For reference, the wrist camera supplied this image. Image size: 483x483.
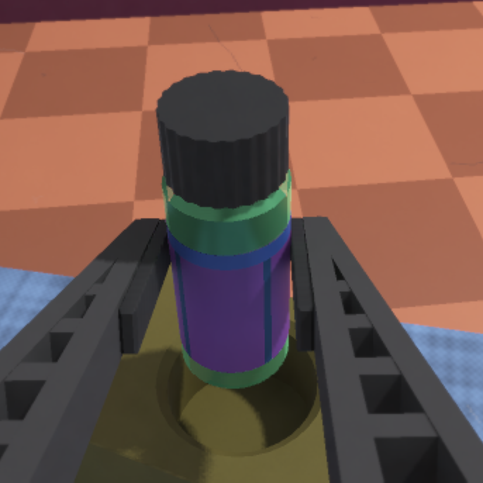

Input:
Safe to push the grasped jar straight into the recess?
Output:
Yes. It's lined up and straight, so slide it straight in.
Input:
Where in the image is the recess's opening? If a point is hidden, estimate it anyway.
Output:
[242, 375]
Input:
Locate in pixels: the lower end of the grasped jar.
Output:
[235, 349]
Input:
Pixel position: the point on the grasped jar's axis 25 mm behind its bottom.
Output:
[231, 256]
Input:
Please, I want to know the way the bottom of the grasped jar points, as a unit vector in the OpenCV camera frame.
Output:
[-0.01, 0.81, 0.59]
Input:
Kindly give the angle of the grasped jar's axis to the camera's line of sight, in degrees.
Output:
38
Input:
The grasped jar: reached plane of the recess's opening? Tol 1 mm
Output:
no
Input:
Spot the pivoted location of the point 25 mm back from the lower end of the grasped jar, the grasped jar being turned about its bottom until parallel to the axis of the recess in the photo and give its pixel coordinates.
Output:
[230, 257]
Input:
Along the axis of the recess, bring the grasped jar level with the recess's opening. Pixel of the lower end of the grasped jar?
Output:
[237, 375]
